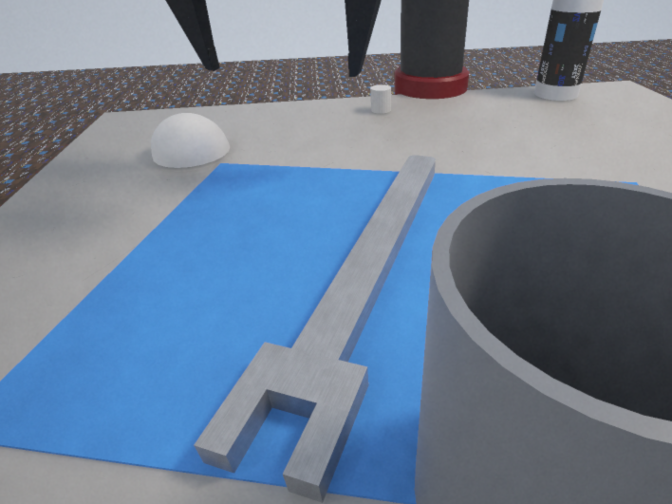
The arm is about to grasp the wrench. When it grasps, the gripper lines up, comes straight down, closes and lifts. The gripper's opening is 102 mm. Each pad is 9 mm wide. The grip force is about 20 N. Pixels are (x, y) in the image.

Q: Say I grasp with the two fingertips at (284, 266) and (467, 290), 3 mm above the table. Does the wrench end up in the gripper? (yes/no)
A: yes
